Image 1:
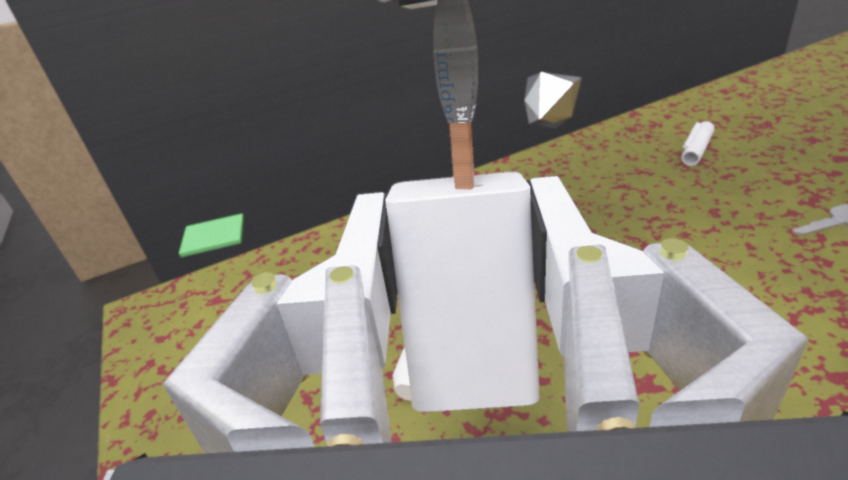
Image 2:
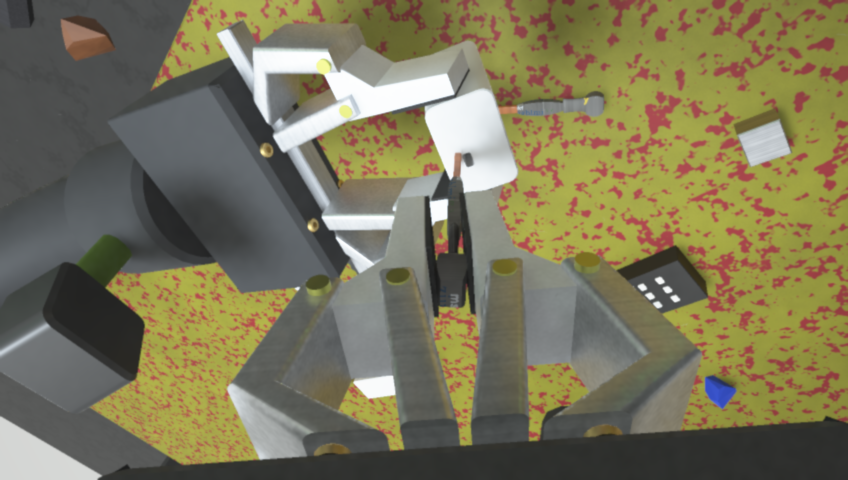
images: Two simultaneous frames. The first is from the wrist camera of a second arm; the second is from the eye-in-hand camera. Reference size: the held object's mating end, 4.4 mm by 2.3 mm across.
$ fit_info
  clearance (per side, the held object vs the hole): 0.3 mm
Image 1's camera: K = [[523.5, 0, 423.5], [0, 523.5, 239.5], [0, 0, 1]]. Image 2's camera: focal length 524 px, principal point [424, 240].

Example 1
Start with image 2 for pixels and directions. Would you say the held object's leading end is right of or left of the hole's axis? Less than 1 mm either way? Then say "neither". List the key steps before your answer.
Tip at [457, 158], hole at [468, 160]
Gap along the axis ≈ 0.3 mm
Pushed straight in, it lands at [457, 157]
Its miss has a component of 10.2 px left
Scale that way ≈ 3.17 px/mm
Offset = 10.2 / 3.17 = 3.2 mm
So: Left
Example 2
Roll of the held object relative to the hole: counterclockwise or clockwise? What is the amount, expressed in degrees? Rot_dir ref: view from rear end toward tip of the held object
Clockwise, 21°
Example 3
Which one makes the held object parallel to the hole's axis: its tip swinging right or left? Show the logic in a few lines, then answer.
Tip at [457, 158]
50 mm back along its center line: [452, 258]
If it were straight, that would be at [471, 251]
The difference has a component of 20.0 px left
At about 4.18 px/mm, that's 20.0 / 4.18 = 4.8 mm
Its rear end leans asin(4.8 / 50) = 6° that way, so its tip points right
So: Left
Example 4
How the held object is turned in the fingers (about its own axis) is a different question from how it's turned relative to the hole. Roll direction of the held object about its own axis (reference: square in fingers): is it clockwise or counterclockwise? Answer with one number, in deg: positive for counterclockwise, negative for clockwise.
-5
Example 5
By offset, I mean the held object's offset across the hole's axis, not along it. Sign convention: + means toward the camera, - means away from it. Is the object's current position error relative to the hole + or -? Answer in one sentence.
The error is +.
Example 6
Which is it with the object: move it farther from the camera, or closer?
Move it farther from the camera, 1.4 mm.
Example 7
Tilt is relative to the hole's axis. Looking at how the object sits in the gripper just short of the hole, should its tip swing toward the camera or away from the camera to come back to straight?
Its tip should swing 2° away from the camera.
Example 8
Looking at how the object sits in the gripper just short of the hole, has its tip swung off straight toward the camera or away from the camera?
Its tip has swung 2° toward the camera.
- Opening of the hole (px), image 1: [472, 186]
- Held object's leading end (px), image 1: [464, 188]
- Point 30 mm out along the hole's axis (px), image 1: [462, 51]
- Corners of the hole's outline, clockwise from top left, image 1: [461, 185], [482, 183], [483, 186], [462, 188]
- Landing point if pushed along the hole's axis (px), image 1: [464, 189]
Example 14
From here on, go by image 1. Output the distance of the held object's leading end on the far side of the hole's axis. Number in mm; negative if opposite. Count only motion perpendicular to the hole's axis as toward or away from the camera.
-3.0
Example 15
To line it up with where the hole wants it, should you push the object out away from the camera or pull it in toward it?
Push out
